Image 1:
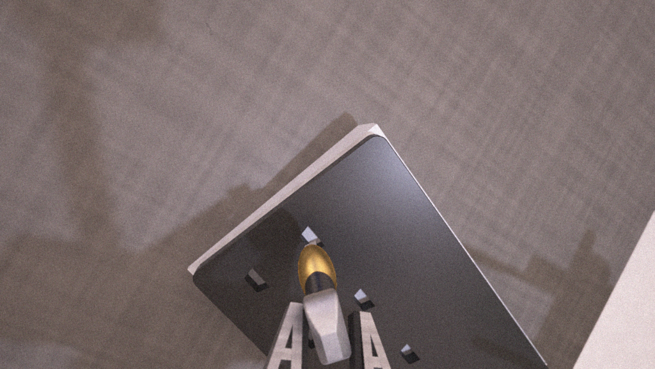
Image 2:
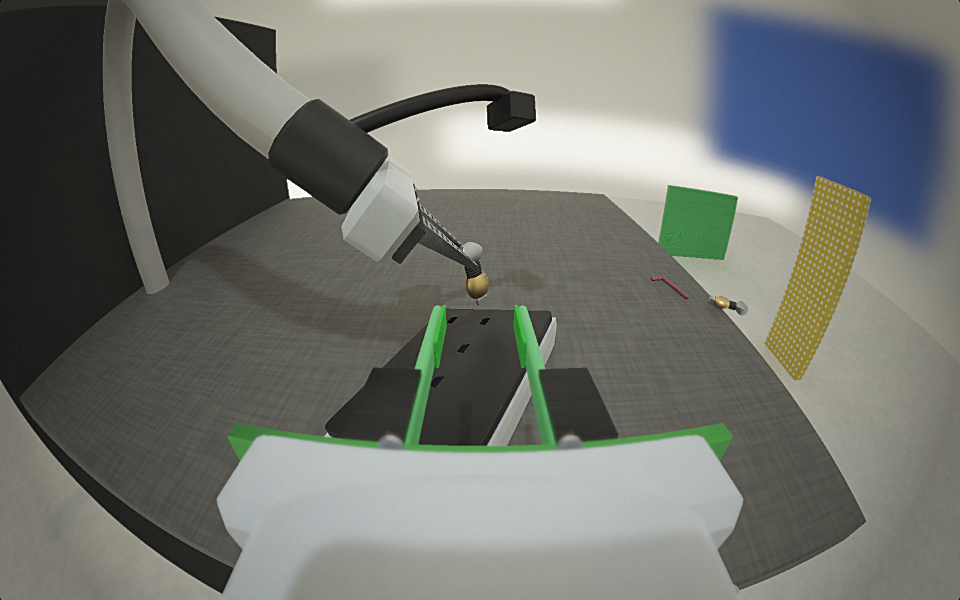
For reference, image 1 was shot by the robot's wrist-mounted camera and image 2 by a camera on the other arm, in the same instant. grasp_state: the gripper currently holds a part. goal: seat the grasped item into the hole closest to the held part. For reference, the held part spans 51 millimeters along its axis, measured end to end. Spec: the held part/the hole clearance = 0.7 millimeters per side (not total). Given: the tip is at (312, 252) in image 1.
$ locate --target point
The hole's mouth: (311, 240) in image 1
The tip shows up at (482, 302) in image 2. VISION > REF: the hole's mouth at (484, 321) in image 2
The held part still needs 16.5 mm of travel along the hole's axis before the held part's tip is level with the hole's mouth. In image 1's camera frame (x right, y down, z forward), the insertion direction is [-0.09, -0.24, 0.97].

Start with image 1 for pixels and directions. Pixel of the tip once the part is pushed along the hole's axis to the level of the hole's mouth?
(310, 236)
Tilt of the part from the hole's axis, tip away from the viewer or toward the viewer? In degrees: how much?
toward, 4°
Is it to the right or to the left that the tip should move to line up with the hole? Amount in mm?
0.0 mm
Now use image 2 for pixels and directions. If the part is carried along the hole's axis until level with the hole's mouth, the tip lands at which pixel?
(486, 320)
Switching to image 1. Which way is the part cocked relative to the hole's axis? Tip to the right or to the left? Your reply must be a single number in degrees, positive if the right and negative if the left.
-3
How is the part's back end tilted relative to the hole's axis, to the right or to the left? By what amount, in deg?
right, 3°
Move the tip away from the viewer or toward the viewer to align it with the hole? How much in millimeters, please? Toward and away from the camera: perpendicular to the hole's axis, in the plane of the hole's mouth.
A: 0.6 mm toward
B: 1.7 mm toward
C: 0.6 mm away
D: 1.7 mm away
D
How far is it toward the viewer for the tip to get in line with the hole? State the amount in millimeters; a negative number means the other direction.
-1.7
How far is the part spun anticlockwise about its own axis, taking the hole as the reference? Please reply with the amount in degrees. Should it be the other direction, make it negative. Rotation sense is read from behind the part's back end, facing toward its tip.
-24
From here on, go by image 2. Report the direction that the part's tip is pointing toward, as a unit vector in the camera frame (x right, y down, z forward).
[0.23, 0.85, 0.47]
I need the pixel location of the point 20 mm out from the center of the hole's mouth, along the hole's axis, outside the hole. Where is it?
(479, 299)
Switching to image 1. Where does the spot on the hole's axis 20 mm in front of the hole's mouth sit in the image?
(313, 260)
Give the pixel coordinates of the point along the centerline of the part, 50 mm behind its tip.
(331, 345)
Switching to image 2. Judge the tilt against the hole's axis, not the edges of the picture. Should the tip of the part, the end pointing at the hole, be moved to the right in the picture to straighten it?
No
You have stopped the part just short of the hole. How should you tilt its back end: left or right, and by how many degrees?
Right, 2°
